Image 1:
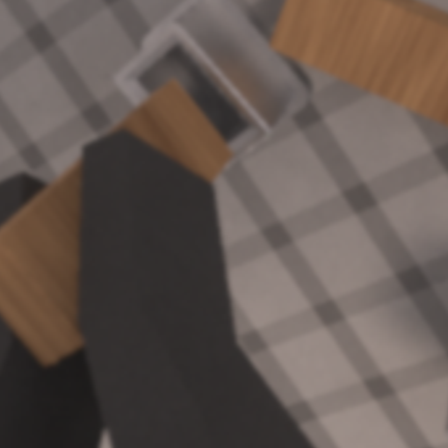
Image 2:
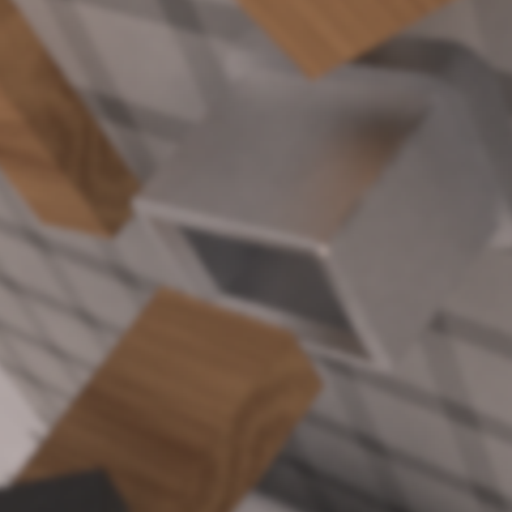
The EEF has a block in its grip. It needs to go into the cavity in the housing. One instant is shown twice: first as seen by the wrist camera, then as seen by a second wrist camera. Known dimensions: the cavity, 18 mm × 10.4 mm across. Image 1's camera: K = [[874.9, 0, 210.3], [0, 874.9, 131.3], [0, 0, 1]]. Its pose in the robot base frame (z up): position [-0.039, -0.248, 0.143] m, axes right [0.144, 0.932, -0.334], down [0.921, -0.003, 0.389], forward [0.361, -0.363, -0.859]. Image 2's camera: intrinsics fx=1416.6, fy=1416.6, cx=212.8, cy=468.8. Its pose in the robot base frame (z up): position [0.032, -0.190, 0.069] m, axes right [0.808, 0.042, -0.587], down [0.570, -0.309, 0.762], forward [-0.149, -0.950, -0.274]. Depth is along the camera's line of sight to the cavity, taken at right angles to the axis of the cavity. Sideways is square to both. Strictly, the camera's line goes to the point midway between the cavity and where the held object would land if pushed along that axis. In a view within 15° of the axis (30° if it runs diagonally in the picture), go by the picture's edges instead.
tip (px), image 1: x=187, y=127
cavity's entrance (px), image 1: x=189, y=106
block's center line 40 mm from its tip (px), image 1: x=59, y=264
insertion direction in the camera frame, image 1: [0.33, -0.39, 0.86]
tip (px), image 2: x=242, y=333
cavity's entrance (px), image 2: x=257, y=287
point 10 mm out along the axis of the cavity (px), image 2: x=189, y=373
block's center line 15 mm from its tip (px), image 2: x=139, y=472
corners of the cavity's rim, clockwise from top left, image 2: x=162, y=228, x=309, y=266, x=356, y=349, x=212, y=305
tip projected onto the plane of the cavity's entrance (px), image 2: x=275, y=291
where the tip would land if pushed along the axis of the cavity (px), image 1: x=198, y=116
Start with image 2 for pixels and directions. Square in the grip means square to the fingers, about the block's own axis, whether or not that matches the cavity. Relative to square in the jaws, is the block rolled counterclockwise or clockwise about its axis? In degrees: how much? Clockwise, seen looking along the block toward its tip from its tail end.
counterclockwise, 10.8 deg
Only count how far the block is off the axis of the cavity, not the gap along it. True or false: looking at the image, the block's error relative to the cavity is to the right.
True
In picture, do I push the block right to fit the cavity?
No
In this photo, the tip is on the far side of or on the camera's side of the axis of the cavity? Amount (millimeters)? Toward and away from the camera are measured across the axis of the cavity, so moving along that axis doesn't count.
camera's side, 1.7 mm
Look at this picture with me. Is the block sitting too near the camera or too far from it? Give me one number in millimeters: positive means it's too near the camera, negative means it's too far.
+1.7 mm
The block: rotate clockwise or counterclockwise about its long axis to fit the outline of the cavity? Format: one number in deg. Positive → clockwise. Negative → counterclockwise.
-3.7
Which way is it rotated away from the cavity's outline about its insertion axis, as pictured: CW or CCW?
CW
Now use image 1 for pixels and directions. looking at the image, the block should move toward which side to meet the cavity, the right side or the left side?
the left side
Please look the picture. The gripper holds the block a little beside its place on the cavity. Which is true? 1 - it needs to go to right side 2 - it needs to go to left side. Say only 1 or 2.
2
